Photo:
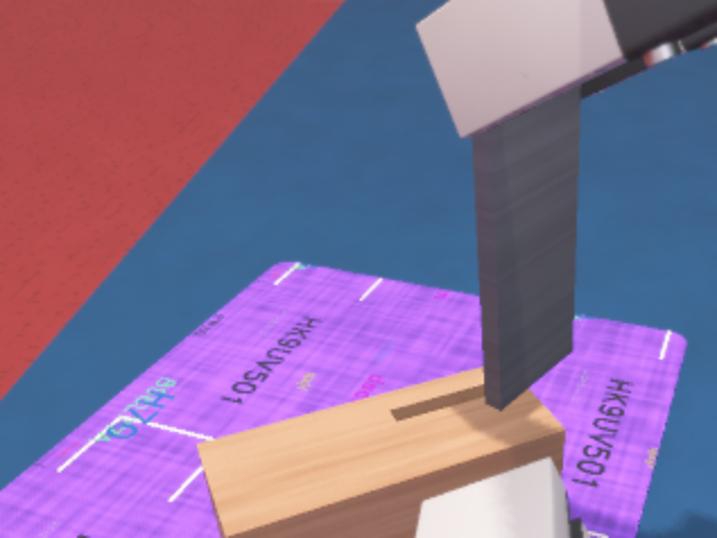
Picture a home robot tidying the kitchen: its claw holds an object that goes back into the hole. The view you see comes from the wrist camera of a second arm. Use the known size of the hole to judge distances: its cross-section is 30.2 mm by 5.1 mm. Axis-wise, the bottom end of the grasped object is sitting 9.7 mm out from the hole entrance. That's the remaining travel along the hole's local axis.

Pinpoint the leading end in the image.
[530, 377]
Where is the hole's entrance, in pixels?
[448, 400]
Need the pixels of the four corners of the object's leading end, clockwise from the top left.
[485, 404], [557, 346], [572, 352], [501, 411]
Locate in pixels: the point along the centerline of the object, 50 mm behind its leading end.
[529, 185]
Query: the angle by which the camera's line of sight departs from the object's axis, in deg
53 degrees
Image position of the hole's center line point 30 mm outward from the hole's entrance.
[446, 297]
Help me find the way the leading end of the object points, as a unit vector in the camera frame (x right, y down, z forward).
[0.02, 0.80, 0.60]
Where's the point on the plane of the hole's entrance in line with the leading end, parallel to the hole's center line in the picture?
[529, 408]
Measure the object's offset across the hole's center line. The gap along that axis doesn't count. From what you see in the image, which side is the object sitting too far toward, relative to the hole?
The right
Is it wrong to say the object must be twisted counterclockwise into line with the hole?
Yes
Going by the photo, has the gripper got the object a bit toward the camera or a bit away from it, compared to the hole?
A bit toward the camera, 3 mm.
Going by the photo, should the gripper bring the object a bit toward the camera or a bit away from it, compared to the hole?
A bit away from the camera, 3 mm.
